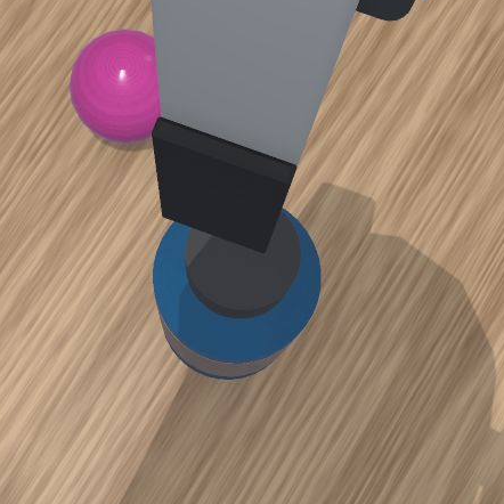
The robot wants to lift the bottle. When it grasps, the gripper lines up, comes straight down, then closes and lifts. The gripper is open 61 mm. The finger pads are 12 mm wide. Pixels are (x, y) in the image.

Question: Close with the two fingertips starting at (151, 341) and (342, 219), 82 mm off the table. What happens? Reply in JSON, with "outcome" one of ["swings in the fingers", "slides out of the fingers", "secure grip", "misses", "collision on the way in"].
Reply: {"outcome": "secure grip"}
